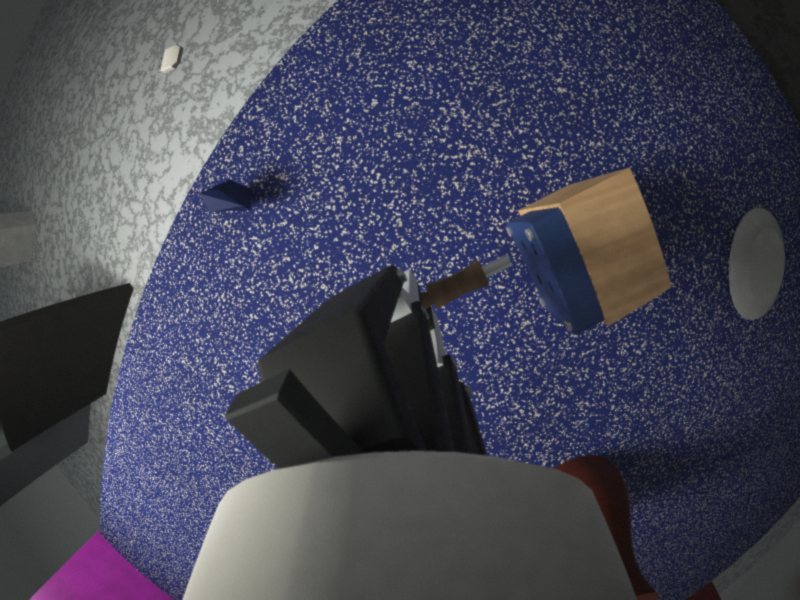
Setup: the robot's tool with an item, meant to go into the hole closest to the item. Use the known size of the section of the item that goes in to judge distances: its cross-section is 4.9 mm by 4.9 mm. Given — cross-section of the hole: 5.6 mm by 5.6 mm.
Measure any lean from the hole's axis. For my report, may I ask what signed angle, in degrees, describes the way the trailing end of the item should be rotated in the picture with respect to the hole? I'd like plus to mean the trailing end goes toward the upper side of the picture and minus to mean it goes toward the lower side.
-1.6°
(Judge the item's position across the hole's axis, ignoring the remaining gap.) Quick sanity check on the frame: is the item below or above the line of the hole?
Above
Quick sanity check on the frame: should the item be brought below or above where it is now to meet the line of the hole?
Below
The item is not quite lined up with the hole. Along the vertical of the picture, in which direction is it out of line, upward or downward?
Upward
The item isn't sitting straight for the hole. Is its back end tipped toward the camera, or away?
Toward
